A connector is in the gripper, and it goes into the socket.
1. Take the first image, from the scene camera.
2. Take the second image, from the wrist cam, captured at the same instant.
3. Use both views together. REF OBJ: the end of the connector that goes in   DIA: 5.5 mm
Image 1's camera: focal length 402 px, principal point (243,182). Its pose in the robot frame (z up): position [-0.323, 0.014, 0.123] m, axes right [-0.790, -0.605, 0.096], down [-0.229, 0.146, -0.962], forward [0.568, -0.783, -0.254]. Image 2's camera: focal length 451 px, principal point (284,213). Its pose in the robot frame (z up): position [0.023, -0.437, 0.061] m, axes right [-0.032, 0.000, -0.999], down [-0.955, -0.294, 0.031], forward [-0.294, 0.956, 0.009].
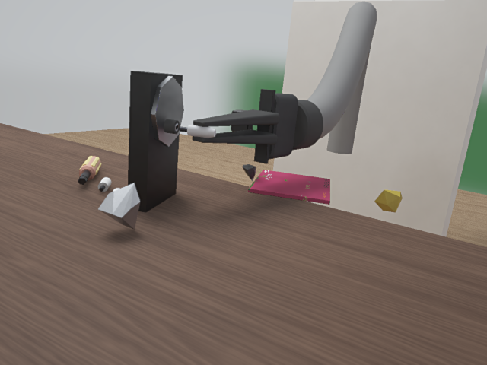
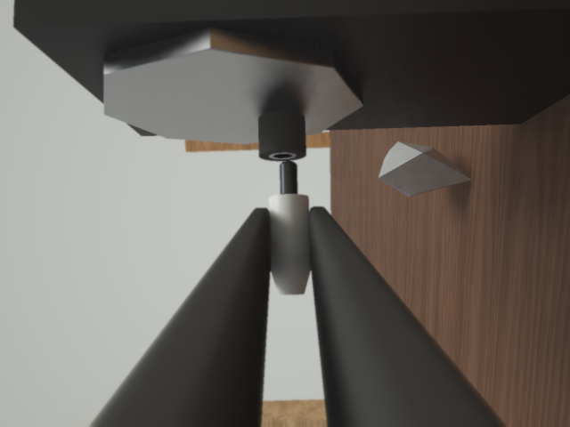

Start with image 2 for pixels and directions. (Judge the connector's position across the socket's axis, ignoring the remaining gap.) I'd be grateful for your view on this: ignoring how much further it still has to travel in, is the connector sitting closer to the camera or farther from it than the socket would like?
closer
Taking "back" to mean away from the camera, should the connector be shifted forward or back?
back
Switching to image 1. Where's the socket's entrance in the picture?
(176,127)
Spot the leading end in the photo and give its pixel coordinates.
(179,128)
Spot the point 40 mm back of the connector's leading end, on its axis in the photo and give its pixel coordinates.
(214,133)
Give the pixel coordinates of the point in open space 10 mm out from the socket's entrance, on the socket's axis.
(185,128)
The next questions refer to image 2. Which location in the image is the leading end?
(288,162)
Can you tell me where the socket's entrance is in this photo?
(282,155)
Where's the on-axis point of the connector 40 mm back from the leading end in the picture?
(291,292)
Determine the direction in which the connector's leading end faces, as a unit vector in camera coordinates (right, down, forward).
[-0.02, -0.99, 0.13]
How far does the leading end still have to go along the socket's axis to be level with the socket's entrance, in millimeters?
3 mm
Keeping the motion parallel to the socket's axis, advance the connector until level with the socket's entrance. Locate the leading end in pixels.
(288,154)
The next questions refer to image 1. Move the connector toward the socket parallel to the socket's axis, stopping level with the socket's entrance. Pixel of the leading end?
(177,128)
